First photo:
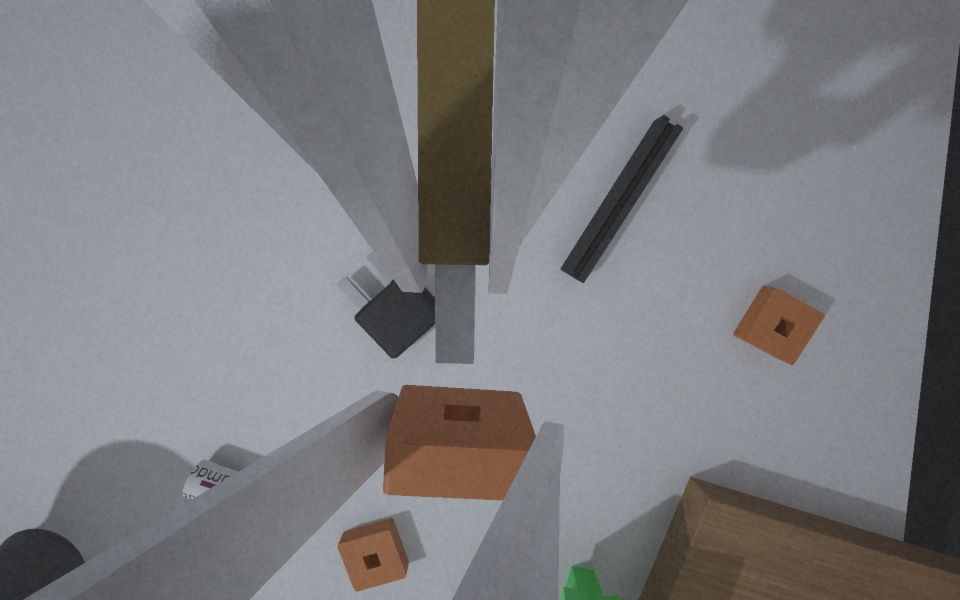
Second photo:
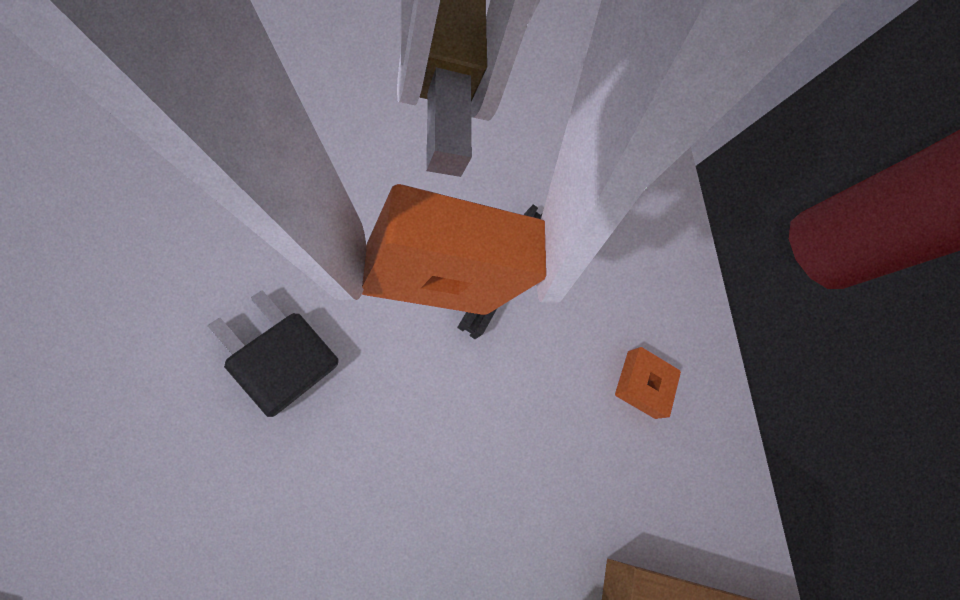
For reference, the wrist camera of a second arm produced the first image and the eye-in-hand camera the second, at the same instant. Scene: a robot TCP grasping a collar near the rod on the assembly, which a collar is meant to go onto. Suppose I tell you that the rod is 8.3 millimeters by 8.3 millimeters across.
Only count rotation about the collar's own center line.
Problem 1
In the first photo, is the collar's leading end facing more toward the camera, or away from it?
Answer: Toward
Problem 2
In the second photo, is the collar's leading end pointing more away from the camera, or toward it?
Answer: Away
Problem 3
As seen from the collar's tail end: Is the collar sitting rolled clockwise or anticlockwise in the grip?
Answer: Clockwise
